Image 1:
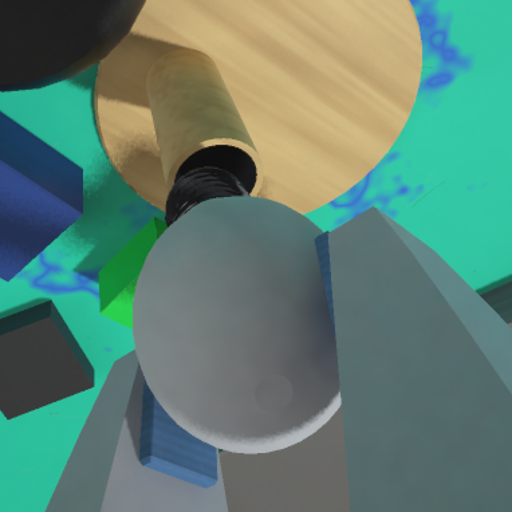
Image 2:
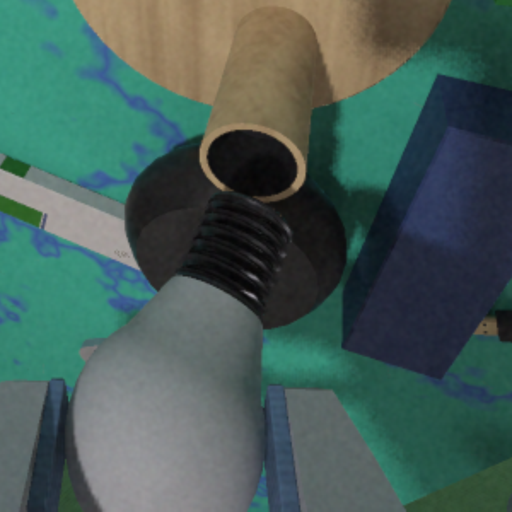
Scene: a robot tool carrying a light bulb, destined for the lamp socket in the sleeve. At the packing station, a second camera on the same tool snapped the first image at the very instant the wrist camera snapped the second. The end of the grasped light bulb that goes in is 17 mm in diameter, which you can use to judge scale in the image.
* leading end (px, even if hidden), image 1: [207, 206]
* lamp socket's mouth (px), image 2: [251, 164]
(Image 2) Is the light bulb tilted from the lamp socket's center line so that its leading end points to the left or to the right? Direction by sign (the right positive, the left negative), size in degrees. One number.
11
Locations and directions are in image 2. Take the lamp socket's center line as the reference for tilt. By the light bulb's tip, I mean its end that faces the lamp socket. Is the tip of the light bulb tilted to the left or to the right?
The tip is tilted to the right.
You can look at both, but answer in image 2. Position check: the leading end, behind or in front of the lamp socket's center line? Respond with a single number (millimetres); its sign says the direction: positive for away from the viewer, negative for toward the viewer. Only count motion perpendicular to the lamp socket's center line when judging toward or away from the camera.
3.6
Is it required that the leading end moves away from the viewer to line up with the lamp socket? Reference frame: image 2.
no
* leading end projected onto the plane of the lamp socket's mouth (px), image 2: [257, 179]
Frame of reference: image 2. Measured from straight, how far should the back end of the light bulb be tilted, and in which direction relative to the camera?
15°, toward the camera
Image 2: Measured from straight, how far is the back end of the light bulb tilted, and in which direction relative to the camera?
15°, away from the camera
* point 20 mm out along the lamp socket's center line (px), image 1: [239, 250]
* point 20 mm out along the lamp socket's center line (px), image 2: [234, 250]
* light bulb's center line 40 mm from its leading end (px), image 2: [152, 459]
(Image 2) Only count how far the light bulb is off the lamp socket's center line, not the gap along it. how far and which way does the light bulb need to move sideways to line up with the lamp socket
1.8 mm left
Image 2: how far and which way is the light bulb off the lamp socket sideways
1.8 mm right
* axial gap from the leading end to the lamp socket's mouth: 9.2 mm
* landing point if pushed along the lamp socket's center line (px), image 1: [198, 177]
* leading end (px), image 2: [251, 215]
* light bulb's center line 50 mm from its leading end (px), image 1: [272, 390]
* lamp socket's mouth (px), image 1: [216, 180]
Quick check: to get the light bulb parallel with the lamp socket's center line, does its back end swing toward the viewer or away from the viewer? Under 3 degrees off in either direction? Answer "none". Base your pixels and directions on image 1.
away
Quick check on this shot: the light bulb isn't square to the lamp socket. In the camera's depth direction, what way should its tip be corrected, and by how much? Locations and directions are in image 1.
Toward the camera, 19°
